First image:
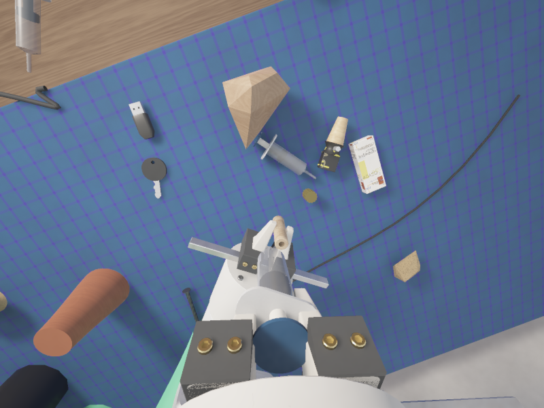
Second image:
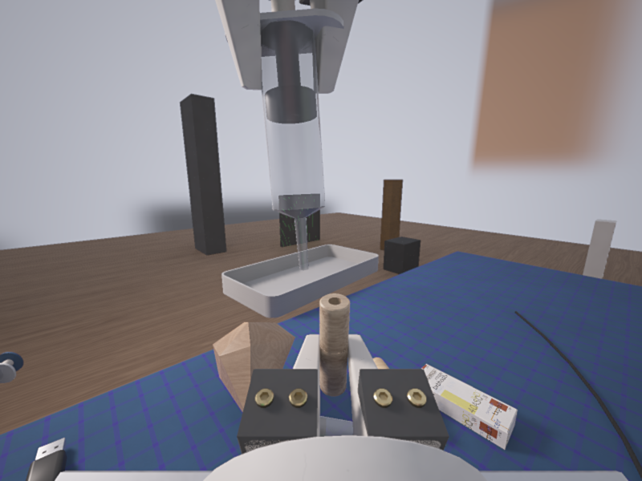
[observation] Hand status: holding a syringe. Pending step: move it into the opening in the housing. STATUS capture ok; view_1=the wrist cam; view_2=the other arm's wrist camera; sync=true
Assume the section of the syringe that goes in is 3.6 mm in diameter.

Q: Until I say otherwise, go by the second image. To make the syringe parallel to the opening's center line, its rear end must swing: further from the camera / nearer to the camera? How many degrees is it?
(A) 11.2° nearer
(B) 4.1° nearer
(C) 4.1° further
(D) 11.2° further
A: A

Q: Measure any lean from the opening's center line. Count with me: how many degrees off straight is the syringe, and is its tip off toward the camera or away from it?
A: 11.2 degrees, toward the camera.

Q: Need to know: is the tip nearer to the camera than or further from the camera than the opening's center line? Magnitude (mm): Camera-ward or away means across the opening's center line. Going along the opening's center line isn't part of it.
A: Further, 0.9 mm

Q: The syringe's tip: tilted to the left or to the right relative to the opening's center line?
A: Right

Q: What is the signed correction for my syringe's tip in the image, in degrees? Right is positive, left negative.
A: -3.7°

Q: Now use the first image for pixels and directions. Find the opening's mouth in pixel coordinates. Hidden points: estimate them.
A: (281, 244)

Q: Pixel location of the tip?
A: (269, 248)

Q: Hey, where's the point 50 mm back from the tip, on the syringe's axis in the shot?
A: (274, 289)

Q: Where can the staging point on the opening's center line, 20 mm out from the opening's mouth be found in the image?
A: (284, 261)

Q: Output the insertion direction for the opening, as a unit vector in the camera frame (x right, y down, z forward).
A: [-0.04, -0.39, 0.92]

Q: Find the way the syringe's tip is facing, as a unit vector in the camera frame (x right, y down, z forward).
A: [-0.05, -0.19, 0.98]

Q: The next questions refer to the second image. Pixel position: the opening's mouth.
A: (334, 301)

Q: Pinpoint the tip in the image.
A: (304, 269)

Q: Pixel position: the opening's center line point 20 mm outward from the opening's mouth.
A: (336, 245)

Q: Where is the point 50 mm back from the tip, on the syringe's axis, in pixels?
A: (291, 103)

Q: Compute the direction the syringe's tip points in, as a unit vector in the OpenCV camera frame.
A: [0.07, 0.98, 0.17]

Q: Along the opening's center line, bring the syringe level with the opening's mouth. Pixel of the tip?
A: (304, 299)

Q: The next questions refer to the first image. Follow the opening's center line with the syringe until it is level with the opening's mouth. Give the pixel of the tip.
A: (269, 239)
